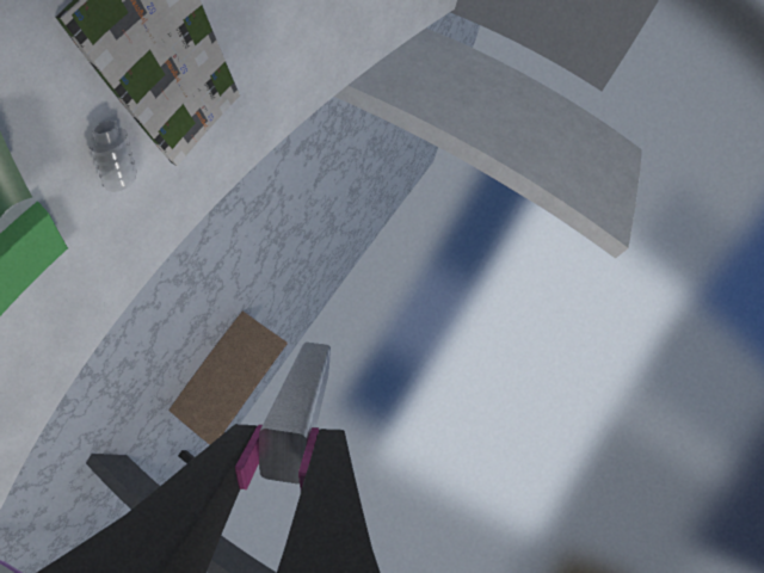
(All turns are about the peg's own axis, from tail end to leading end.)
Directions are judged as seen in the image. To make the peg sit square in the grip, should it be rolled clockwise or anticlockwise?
Anticlockwise
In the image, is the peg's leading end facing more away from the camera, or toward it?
Away
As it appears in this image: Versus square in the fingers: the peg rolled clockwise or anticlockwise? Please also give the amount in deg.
6.8° clockwise
